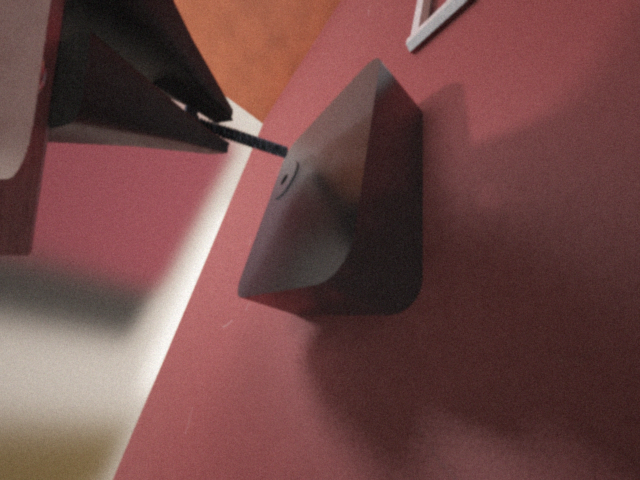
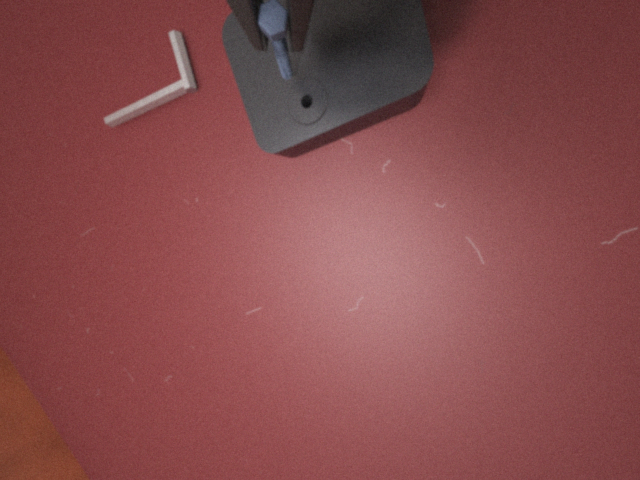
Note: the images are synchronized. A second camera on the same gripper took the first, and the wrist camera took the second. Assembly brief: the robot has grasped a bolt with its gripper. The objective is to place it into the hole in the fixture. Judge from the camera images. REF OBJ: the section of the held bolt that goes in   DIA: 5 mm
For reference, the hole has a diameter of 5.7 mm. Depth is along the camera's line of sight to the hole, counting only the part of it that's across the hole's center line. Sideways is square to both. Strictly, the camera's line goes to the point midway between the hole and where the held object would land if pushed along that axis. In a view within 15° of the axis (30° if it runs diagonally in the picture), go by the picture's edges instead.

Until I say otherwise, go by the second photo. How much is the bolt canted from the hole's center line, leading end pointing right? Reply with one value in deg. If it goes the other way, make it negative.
-18
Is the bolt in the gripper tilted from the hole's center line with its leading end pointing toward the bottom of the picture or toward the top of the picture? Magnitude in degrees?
0°
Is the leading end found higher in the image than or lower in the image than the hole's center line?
higher
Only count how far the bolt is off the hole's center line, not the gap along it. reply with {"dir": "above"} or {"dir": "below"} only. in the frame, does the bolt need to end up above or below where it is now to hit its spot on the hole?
{"dir": "below"}
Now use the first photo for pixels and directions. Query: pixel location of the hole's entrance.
x=284, y=179
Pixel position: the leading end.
x=285, y=152
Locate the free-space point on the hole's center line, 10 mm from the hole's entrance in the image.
x=264, y=166
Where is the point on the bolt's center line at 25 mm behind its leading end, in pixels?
x=219, y=130
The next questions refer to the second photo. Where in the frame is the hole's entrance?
x=306, y=101
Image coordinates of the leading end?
x=287, y=73
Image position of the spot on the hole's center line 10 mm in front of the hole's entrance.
x=298, y=93
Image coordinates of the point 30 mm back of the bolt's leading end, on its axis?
x=276, y=29
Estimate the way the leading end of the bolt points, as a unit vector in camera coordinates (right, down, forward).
[-0.02, -0.24, 0.97]
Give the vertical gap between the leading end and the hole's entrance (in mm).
6.7 mm
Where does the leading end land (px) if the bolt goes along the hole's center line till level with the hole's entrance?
x=293, y=79
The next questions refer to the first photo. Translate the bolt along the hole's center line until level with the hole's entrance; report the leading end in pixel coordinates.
x=299, y=162
